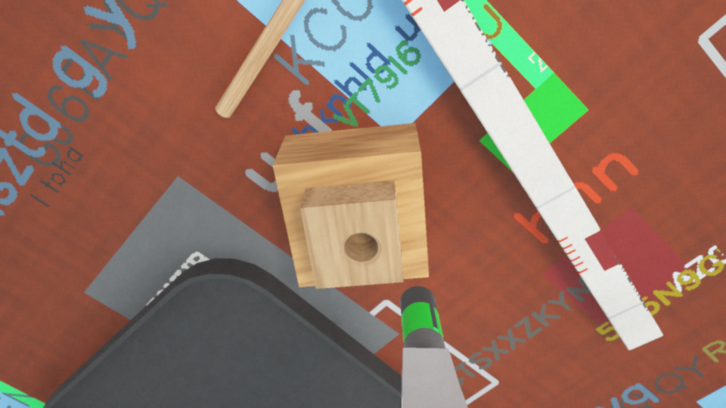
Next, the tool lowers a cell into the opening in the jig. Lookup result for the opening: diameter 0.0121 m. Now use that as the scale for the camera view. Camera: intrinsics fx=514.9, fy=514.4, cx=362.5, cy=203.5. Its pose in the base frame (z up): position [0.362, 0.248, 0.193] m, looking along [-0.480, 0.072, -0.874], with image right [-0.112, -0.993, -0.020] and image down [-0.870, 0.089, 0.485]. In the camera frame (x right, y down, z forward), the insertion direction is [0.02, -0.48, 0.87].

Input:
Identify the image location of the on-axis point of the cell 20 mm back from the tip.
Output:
[423, 340]
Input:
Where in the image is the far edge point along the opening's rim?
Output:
[361, 263]
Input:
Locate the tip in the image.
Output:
[417, 300]
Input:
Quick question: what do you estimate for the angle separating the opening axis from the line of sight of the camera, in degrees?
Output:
34°
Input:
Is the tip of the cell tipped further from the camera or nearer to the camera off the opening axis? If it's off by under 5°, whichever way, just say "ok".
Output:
further
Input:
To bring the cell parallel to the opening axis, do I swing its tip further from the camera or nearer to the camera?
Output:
nearer
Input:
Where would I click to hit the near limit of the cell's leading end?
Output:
[417, 286]
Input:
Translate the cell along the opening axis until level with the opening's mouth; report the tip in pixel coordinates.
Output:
[411, 248]
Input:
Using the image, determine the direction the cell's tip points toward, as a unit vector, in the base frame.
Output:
[-0.15, 0.02, -0.99]
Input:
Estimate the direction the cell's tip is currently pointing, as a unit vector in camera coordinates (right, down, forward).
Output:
[0.02, -0.34, 0.94]
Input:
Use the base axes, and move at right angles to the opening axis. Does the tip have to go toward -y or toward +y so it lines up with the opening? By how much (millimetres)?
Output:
+y, 17.6 mm
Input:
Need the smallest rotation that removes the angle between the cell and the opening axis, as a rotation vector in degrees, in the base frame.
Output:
[-1, -9, 0]
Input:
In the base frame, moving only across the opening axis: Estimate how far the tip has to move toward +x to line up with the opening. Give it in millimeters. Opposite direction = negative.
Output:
1.3
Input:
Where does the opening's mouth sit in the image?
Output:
[361, 249]
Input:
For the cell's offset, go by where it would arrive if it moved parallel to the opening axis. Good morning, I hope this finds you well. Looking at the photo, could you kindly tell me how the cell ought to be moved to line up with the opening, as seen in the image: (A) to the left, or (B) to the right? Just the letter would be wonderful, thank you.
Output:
A
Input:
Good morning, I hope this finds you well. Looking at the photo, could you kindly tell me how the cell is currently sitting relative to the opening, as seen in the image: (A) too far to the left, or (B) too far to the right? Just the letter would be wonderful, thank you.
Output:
B
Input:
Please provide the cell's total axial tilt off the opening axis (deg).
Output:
9°
